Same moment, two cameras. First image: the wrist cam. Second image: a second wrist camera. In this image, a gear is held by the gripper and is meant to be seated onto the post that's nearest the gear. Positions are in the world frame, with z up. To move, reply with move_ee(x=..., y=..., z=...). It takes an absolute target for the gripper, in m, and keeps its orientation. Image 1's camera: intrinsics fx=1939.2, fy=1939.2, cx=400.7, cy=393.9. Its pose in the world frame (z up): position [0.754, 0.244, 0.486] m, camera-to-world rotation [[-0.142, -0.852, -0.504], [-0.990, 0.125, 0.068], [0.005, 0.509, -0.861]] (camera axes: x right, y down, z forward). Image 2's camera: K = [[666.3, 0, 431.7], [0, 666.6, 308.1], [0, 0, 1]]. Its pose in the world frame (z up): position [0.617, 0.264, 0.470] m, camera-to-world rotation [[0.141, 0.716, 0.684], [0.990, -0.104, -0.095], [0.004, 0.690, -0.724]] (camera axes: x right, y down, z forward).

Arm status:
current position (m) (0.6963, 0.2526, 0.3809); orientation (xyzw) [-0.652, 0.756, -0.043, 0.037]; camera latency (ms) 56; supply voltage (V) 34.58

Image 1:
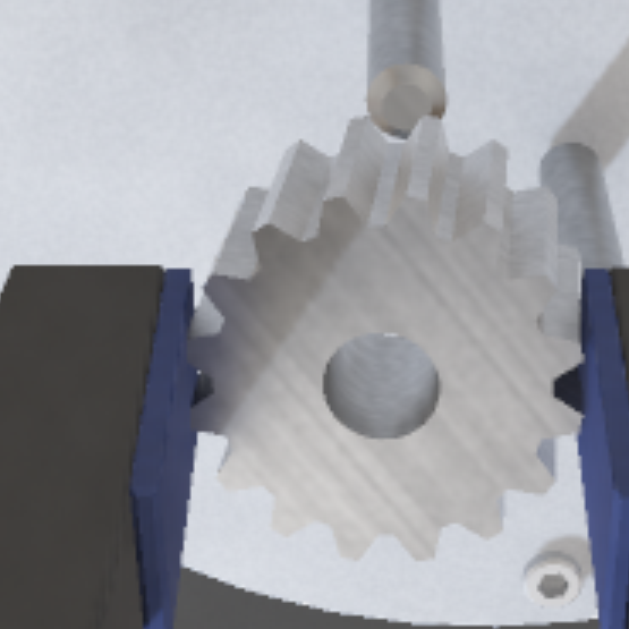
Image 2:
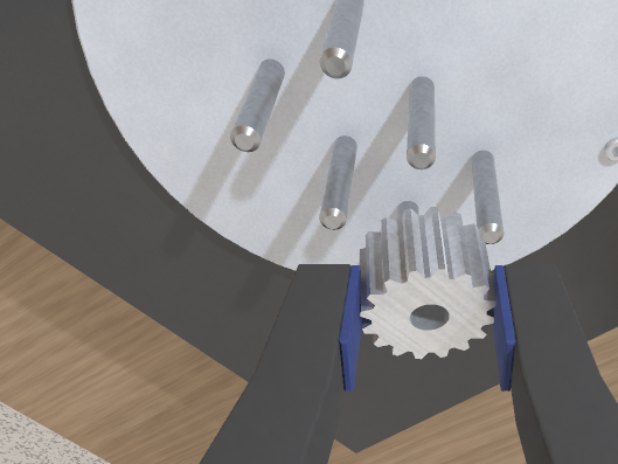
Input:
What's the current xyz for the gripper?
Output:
(0.6963, 0.2526, 0.3809)
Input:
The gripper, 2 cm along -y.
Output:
move_ee(x=0.6963, y=0.2326, z=0.3809)
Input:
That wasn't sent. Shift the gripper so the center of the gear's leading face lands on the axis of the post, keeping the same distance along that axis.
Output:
move_ee(x=0.6955, y=0.2521, z=0.3809)
